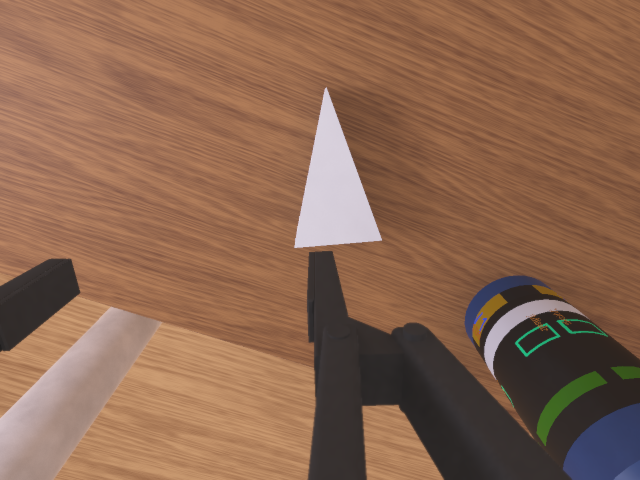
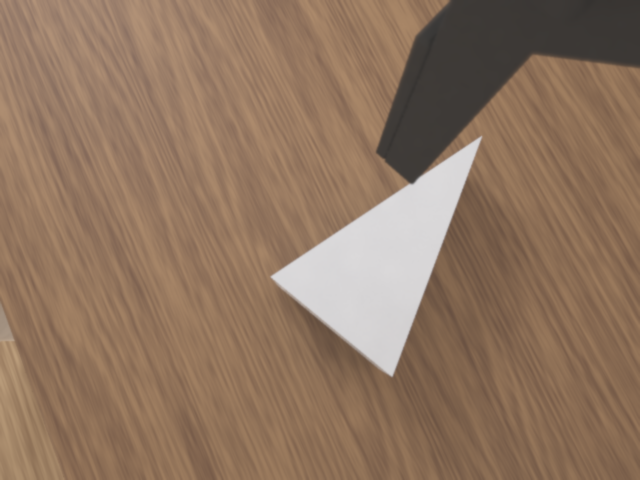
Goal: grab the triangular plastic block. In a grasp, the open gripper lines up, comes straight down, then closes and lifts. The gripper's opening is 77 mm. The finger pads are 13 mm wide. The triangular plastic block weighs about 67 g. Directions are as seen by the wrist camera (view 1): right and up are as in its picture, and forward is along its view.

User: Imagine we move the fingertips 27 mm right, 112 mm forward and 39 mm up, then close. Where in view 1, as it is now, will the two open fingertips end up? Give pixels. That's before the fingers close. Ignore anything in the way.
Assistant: [235, 196] and [358, 192]

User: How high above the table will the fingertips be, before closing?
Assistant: 10 mm

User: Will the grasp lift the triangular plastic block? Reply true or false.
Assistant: false

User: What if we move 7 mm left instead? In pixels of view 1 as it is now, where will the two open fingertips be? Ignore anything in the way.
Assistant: [54, 275] and [287, 269]

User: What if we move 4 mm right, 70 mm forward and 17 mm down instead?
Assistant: [171, 295] and [320, 291]
